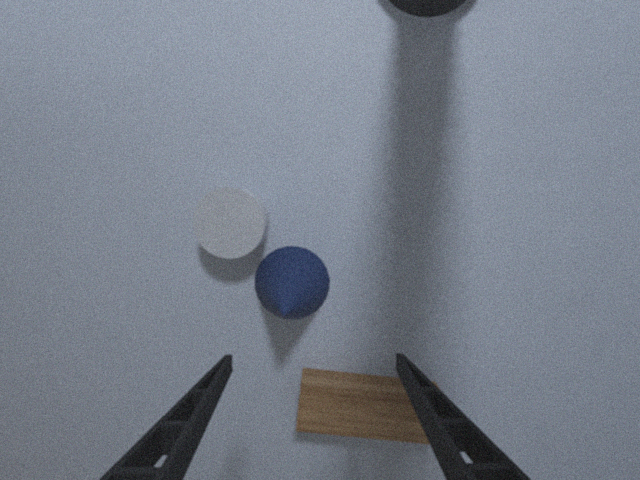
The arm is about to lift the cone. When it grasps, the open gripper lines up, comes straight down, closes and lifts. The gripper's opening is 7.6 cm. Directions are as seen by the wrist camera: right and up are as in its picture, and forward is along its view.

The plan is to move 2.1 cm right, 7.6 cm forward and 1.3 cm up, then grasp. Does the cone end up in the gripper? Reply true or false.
false

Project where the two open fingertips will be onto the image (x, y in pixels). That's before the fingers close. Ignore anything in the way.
(291, 302) and (399, 301)
